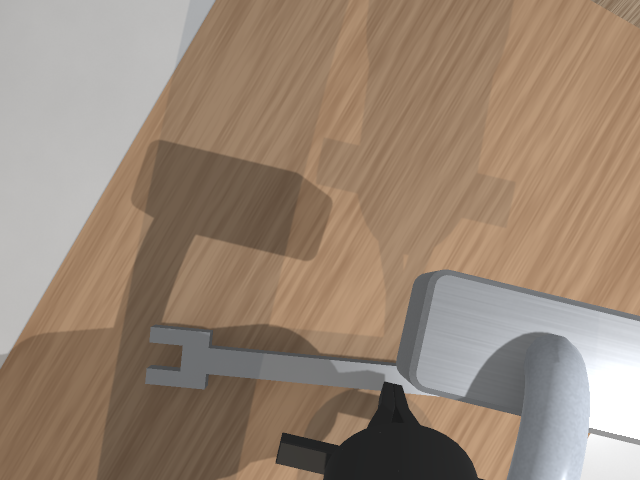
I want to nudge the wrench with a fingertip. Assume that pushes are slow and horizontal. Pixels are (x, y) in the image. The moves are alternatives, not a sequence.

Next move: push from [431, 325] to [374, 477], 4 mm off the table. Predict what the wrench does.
It slides, and turns clockwise by about 40° (seen from above).

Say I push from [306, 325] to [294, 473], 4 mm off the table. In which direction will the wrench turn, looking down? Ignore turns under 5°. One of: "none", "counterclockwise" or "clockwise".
clockwise

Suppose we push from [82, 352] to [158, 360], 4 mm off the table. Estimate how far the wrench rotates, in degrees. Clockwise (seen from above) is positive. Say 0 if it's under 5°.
0

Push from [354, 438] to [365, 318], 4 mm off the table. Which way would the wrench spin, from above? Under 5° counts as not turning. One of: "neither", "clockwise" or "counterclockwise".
counterclockwise

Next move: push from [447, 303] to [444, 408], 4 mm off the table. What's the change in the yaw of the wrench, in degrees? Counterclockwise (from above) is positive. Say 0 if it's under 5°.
-13

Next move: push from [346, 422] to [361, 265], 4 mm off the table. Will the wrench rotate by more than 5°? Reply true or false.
true

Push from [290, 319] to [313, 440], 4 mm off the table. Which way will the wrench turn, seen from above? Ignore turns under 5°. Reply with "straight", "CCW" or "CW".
CW

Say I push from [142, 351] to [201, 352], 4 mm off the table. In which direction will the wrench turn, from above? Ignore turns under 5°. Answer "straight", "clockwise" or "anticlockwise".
straight

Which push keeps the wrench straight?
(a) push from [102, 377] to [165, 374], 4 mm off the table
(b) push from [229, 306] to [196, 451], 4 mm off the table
(a)

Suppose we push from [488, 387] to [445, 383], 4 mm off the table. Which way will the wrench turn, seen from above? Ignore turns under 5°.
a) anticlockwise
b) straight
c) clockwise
b

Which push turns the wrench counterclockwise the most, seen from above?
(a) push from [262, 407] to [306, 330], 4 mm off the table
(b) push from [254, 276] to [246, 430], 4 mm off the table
(b)

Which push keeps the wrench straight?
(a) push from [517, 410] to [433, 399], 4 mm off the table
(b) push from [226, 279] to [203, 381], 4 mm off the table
(a)
